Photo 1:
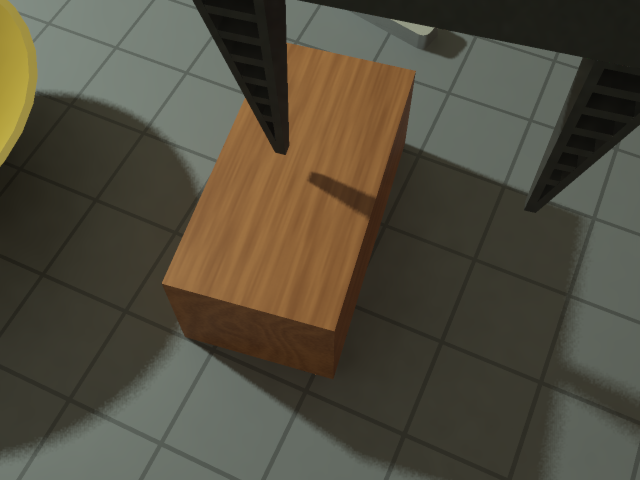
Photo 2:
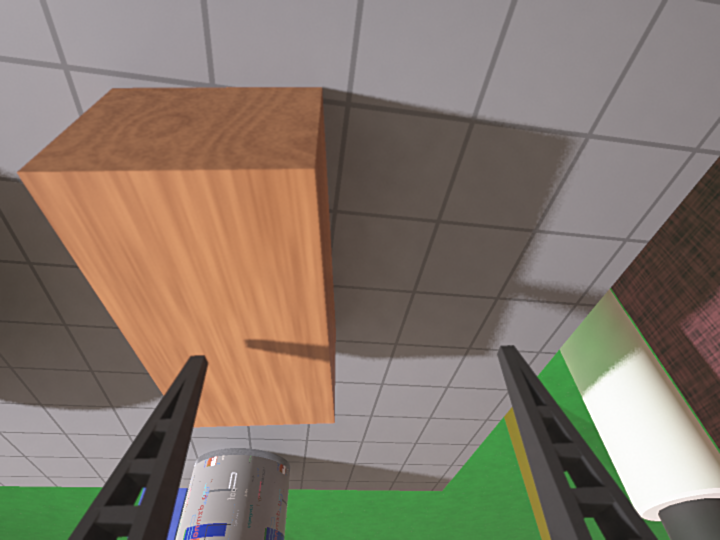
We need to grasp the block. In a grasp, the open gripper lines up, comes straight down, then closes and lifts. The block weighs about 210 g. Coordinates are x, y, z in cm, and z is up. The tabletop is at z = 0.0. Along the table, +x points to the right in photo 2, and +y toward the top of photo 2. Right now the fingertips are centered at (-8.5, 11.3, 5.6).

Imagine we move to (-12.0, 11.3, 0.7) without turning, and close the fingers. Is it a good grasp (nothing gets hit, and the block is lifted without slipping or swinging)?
Yes.

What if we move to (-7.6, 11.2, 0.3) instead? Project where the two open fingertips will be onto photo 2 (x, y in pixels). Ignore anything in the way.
(262, 245) and (481, 239)

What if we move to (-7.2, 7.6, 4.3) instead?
(273, 383) and (497, 376)

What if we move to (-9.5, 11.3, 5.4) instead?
(171, 355) and (461, 345)

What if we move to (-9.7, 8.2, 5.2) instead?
(197, 400) and (441, 391)

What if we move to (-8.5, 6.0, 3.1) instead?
(253, 378) and (453, 371)
